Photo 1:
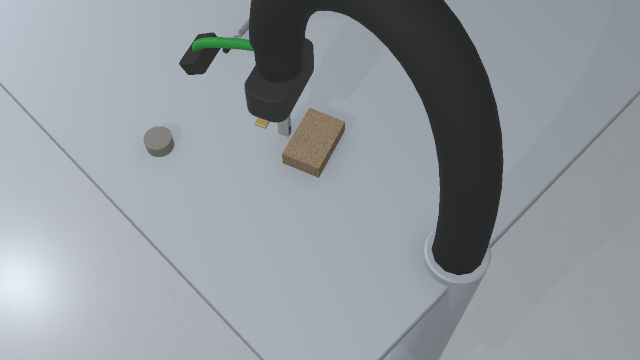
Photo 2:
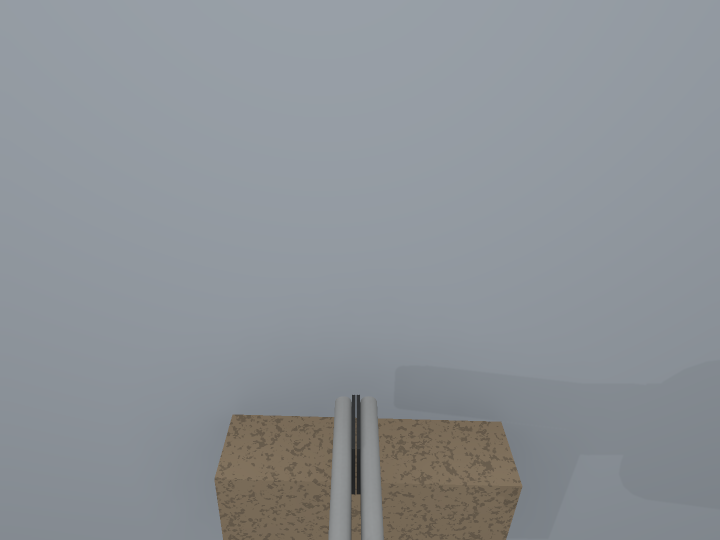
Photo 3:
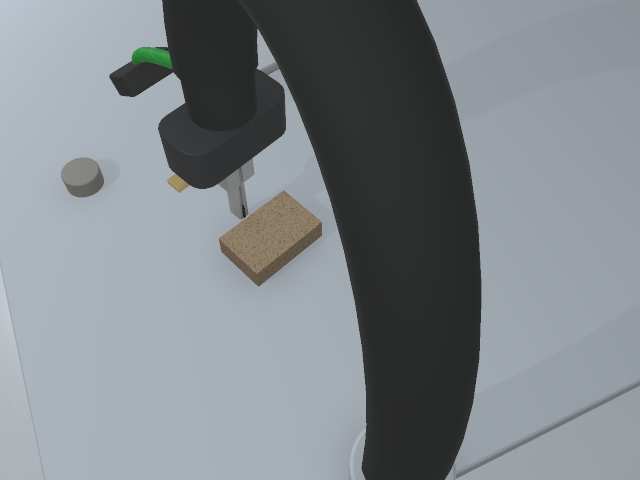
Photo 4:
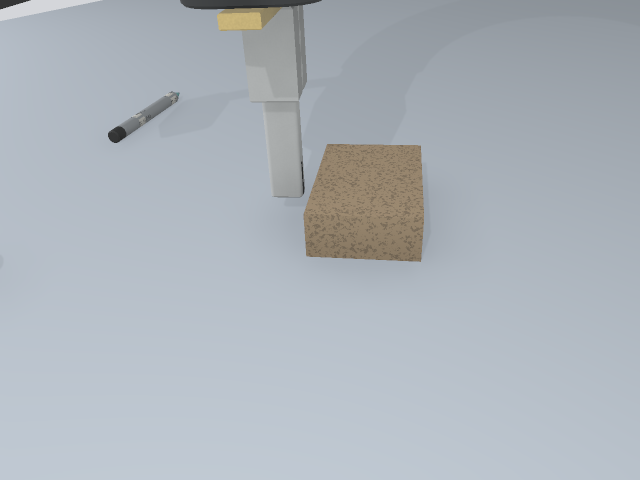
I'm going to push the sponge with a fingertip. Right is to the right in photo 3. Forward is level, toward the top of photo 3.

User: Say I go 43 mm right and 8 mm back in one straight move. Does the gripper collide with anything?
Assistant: Yes
